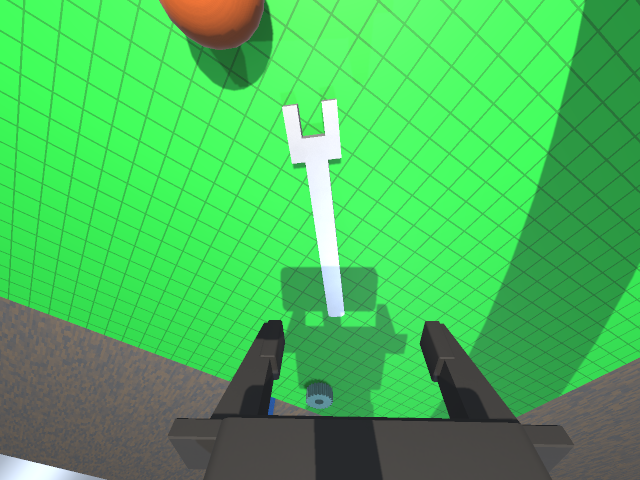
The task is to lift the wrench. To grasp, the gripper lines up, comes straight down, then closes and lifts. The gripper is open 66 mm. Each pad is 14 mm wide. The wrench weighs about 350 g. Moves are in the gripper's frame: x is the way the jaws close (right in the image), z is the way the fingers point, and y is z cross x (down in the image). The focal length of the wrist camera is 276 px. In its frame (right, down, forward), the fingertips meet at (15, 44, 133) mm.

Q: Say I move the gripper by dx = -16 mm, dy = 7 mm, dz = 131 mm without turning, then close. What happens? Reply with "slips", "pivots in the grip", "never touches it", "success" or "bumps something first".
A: success

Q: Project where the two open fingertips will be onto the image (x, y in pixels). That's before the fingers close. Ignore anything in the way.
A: (288, 220) and (361, 219)

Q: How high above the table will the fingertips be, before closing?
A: 3 mm

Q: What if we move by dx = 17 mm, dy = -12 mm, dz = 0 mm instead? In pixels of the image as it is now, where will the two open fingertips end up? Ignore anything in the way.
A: (317, 314) and (463, 315)

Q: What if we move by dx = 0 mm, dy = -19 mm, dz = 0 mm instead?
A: (279, 302) and (429, 302)
